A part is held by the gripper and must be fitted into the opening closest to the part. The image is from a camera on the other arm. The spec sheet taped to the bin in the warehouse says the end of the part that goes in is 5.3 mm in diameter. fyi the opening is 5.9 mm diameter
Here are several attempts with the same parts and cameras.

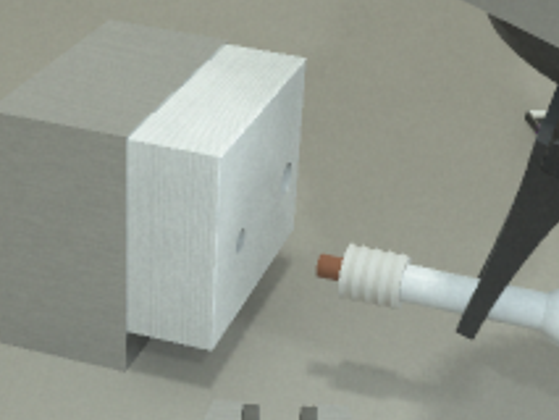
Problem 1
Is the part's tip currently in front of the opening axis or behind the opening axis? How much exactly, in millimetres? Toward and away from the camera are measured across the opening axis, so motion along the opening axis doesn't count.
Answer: Behind, 1 mm

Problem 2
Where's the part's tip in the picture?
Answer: (319, 265)

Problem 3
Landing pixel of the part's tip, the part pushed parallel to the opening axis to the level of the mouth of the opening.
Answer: (240, 248)

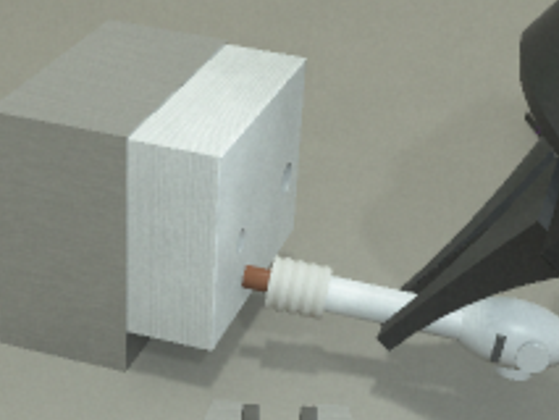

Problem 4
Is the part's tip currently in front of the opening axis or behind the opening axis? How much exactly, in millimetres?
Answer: Behind, 5 mm

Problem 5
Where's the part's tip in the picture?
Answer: (244, 275)

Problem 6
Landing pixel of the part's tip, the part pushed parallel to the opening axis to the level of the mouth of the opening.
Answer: (239, 275)

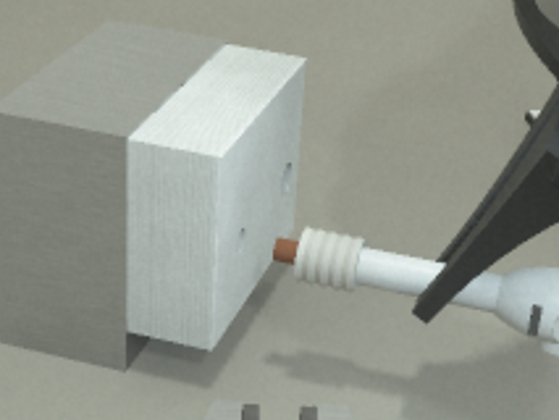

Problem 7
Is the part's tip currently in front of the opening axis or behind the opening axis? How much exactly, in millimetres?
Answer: 0 mm

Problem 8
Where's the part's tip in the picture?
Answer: (276, 248)

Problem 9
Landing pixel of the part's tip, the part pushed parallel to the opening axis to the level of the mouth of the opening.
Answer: (240, 241)

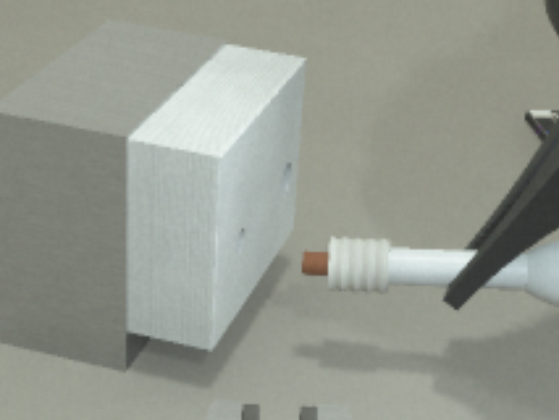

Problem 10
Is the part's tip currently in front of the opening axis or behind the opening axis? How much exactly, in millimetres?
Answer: Behind, 7 mm

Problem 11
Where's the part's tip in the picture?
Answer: (303, 263)

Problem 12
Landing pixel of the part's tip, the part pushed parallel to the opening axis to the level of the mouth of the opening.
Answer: (247, 251)

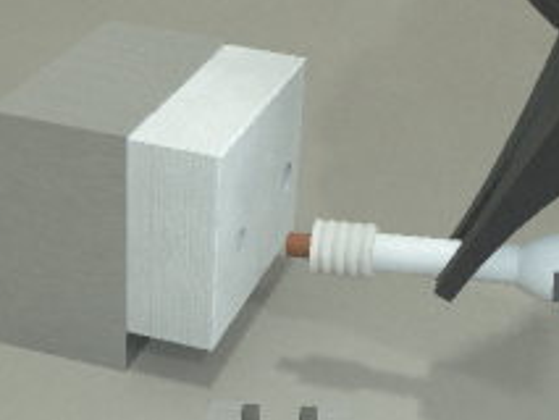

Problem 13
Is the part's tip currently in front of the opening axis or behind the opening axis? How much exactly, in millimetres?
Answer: In front, 3 mm

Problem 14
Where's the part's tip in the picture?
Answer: (288, 244)

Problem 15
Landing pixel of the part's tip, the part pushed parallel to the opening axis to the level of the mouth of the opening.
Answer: (238, 234)

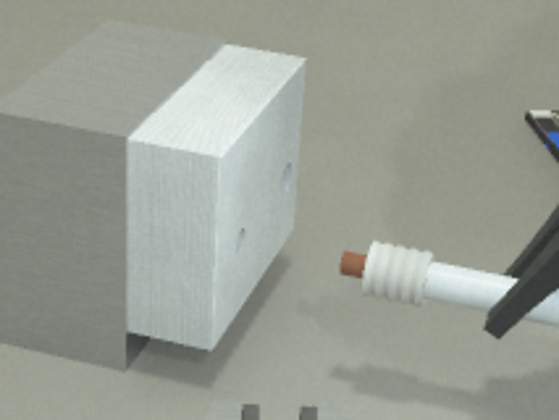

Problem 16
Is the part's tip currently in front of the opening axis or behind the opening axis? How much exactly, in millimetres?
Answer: 0 mm

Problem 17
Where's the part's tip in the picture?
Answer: (342, 262)

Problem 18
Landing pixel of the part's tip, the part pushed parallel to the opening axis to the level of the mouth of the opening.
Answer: (240, 241)

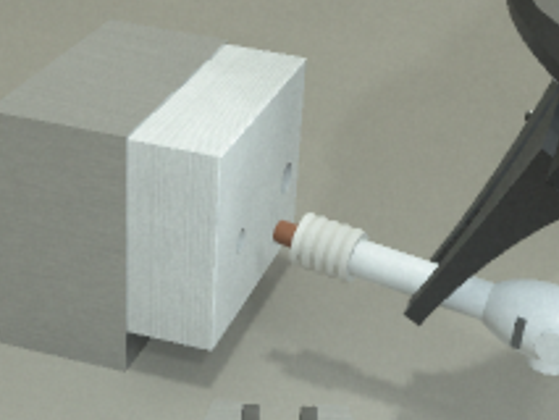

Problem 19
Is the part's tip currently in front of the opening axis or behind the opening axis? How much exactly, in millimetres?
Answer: In front, 1 mm

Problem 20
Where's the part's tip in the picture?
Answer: (278, 230)

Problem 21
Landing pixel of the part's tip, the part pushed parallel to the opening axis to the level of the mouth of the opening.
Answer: (243, 223)

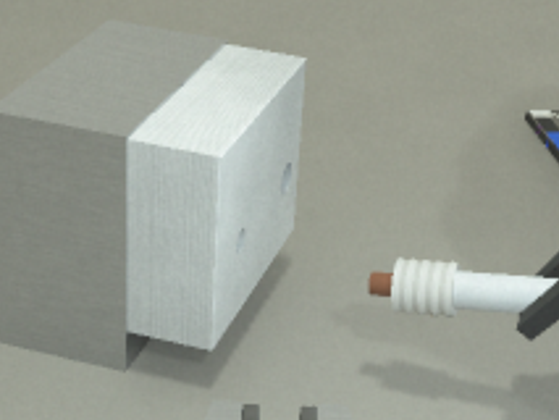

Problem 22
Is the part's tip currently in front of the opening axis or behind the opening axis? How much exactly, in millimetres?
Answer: Behind, 7 mm

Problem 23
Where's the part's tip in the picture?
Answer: (371, 283)

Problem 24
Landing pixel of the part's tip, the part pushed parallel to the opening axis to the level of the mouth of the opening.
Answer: (245, 256)
